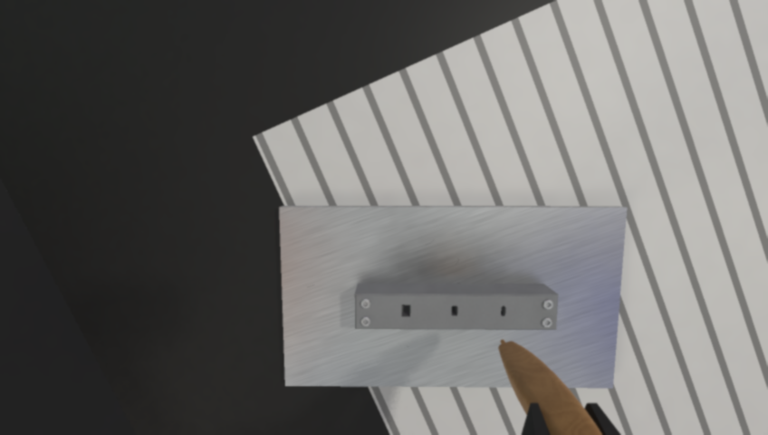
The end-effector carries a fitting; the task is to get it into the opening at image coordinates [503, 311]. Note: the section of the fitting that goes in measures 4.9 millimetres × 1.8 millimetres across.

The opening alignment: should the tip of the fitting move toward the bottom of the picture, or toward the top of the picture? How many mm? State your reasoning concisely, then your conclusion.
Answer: Tip at (503, 344), opening at (503, 311)
Gap along the axis ≈ 25.7 mm
Pushed straight in, it lands at (487, 321)
Its miss has a component of 9.9 px toward the bottom of the picture
Scale that way ≈ 1.93 px/mm
Offset = 9.9 / 1.93 = 5.1 mm
Answer: up, 5.1 mm

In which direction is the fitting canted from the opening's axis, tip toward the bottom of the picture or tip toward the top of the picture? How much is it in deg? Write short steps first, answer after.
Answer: Tip at (503, 344)
50 mm back along its center line: (555, 413)
If it were straight, that would be at (552, 419)
The difference has a component of 5.9 px toward the top of the picture
At about 3.09 px/mm, that's 5.9 / 3.09 = 1.9 mm
Its tail end leans asin(1.9 / 50) = 2° that way, so its tip points toward the bottom of the picture
Answer: down, 2 degrees

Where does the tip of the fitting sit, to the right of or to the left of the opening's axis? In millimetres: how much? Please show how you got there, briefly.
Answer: Tip at (503, 344), opening at (503, 311)
Gap along the axis ≈ 25.7 mm
Pushed straight in, it lands at (487, 321)
Its miss has a component of 15.0 px left
Scale that way ≈ 2.02 px/mm
Offset = 15.0 / 2.02 = 7.4 mm
Answer: left, 7.4 mm

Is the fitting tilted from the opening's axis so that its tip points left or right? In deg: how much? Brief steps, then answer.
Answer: Tip at (503, 344)
50 mm back along its center line: (555, 413)
If it were straight, that would be at (552, 419)
The difference has a component of 2.2 px right
At about 3.34 px/mm, that's 2.2 / 3.34 = 0.7 mm
Its tail end leans asin(0.7 / 50) = 1° that way, so its tip points left
Answer: left, 1 degree

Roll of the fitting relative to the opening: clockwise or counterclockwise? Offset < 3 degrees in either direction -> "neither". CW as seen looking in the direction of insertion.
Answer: counterclockwise

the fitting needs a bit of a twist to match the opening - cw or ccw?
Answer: cw
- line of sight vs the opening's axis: 26 degrees
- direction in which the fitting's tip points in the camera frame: [0.00, -0.08, 1.00]
